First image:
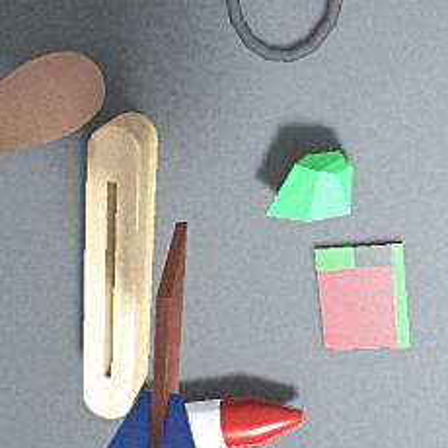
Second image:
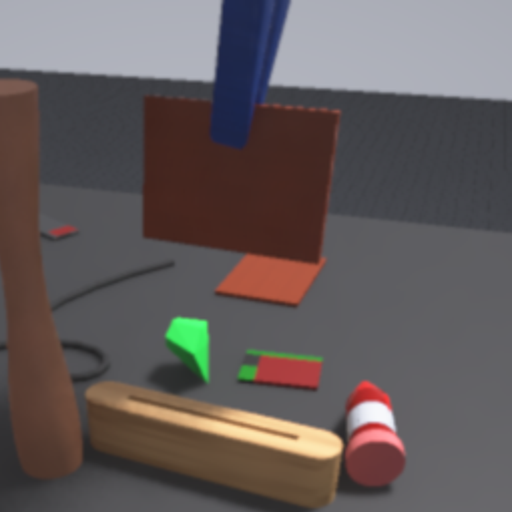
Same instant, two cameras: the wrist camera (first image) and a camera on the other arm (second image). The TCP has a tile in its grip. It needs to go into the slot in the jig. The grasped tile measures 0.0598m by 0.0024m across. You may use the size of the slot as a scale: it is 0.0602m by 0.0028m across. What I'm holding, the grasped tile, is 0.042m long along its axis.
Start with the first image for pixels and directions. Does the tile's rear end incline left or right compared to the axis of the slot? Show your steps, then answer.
Leading end at [175, 347]
30 mm back along its center line: [162, 416]
If it were straight, that would be at [142, 415]
The difference has a component of 20.0 px right
At about 5.06 px/mm, that's 20.0 / 5.06 = 4.0 mm
Its rear end leans asin(4.0 / 30) = 8° that way, so its leading end points left
Answer: right

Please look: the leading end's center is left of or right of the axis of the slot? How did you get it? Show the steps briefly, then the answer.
Leading end at [175, 347], slot at [109, 283]
Gap along the axis ≈ 44.4 mm
Pushed straight in, it lands at [209, 276]
Its miss has a component of 100.6 px right
Scale that way ≈ 3.5 px/mm
Offset = 100.6 / 3.5 = 28.7 mm
Answer: right

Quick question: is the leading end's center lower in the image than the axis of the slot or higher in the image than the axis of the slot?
higher
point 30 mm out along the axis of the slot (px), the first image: [75, 327]
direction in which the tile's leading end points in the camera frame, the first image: [0.11, -0.32, 0.94]
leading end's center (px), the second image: [228, 250]
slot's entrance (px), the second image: [209, 416]
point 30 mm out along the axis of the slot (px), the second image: [210, 333]
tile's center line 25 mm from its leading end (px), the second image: [233, 165]
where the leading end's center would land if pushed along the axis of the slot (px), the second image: [225, 372]

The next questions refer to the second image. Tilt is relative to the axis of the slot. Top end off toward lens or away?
away

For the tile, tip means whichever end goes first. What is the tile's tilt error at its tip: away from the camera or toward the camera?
The tip is off by 7° toward the camera.
